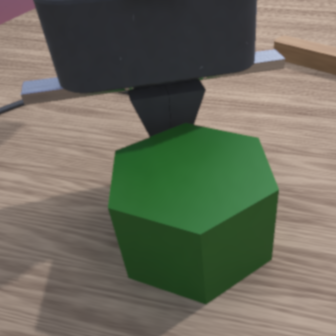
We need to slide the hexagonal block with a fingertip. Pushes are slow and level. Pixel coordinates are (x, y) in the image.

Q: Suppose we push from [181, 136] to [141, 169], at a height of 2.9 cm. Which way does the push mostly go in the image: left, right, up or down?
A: left

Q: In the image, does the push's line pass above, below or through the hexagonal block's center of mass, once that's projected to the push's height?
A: Above it

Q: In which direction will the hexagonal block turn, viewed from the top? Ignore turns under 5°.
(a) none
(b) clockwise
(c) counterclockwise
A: c
